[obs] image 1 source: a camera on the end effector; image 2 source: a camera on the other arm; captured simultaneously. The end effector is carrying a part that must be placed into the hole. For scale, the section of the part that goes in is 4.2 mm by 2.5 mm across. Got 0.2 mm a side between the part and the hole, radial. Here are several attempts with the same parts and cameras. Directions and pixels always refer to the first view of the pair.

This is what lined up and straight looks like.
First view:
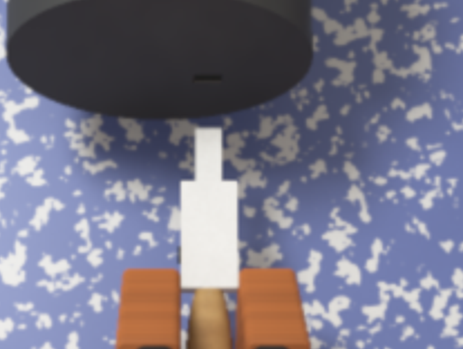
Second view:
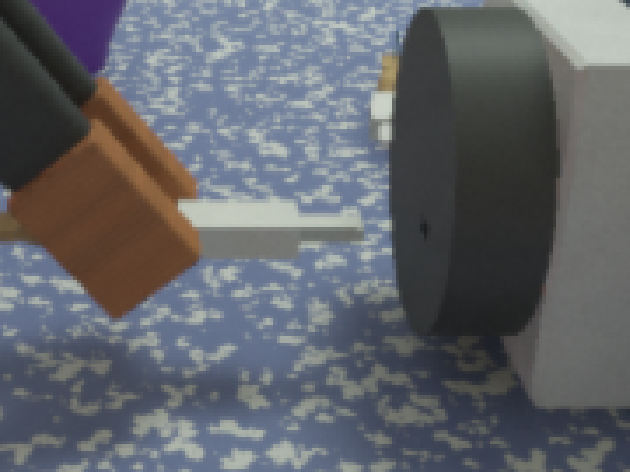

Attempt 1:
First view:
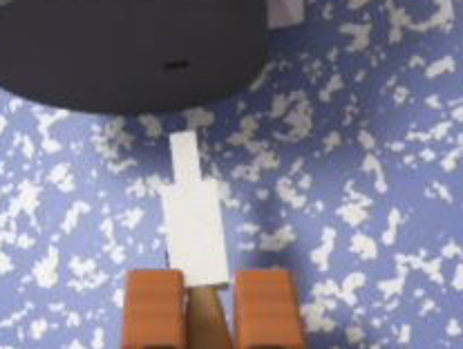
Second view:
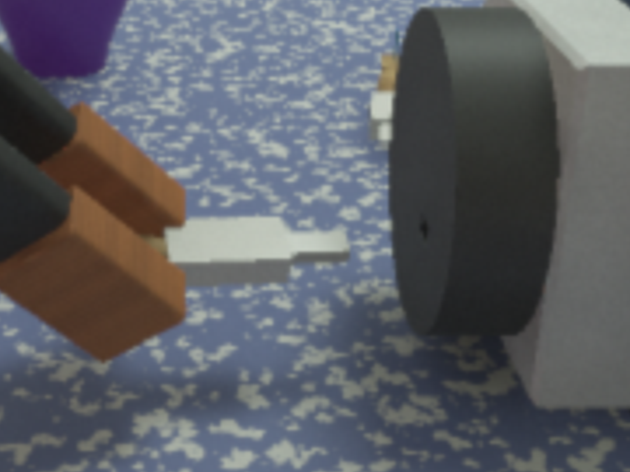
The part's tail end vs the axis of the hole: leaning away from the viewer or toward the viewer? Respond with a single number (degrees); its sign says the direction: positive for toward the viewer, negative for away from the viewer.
4
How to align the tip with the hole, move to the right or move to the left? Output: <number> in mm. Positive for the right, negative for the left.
-1.1
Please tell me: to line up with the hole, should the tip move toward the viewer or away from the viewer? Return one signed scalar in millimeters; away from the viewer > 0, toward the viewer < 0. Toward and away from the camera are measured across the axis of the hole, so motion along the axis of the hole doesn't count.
-2.6

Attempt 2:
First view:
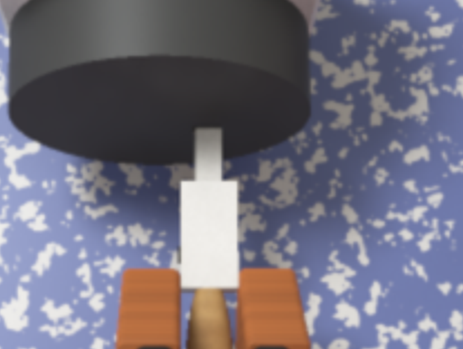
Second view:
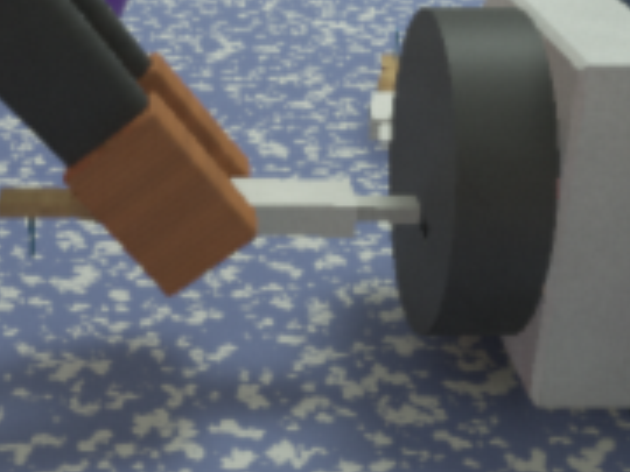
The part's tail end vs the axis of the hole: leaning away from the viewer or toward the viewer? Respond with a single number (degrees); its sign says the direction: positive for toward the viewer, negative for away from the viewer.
1
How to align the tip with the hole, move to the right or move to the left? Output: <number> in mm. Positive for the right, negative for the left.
-0.1
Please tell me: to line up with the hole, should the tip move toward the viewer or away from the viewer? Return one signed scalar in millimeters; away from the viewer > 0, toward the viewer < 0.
3.3

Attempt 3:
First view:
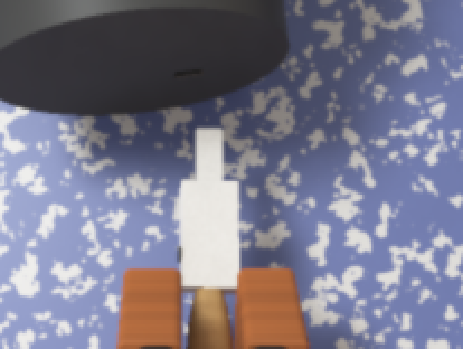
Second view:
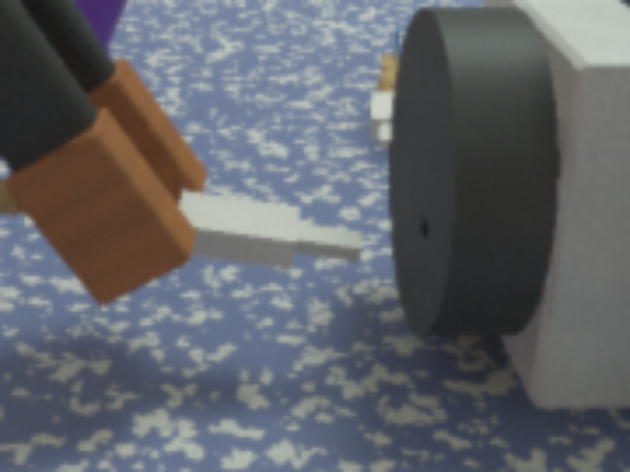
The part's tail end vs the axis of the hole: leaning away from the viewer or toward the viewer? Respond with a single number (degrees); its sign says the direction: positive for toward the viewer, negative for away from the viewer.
6
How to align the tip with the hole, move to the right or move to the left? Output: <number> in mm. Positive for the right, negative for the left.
-2.2
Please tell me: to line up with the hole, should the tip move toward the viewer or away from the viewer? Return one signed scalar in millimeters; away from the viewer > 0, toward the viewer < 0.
-1.8
